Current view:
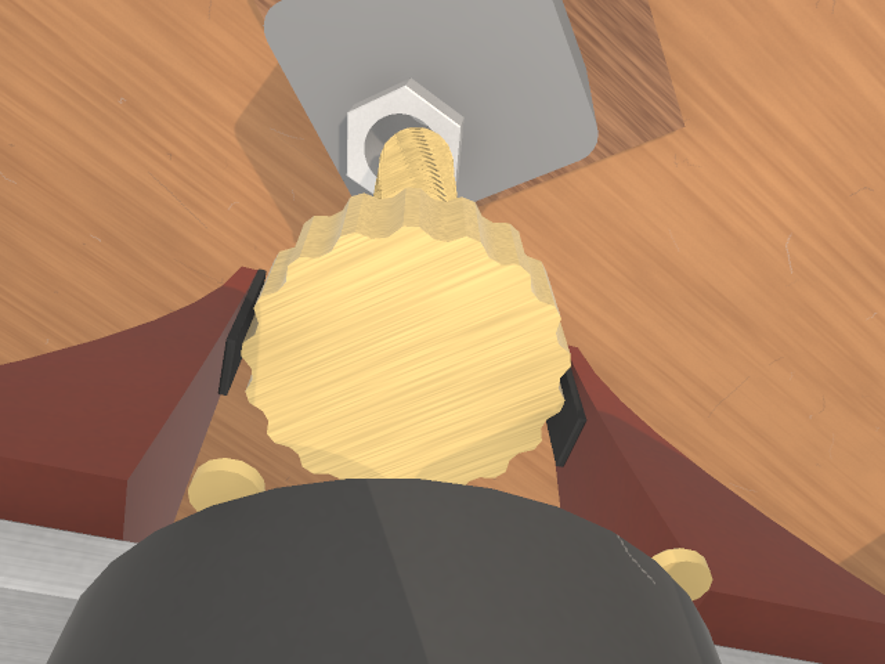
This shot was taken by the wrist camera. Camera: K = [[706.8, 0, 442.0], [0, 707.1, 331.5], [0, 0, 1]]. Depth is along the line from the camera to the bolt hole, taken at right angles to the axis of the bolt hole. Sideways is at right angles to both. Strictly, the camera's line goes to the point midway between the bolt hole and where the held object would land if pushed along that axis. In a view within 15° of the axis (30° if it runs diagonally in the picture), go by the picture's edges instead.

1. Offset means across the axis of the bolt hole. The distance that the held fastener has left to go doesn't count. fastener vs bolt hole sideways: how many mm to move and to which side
5 mm, left
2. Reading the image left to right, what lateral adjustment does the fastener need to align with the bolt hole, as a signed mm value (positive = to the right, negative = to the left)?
-5 mm
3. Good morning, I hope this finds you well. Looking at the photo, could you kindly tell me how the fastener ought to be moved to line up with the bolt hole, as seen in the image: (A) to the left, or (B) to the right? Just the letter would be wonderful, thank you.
A
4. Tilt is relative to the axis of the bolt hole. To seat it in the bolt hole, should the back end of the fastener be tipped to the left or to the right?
left
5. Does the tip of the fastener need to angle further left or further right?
Further right
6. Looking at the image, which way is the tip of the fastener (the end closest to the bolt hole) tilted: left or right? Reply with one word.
left
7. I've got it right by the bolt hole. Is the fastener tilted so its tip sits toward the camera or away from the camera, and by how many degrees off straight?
Tip away from the camera, 5°
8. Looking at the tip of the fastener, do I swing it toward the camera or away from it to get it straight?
Toward
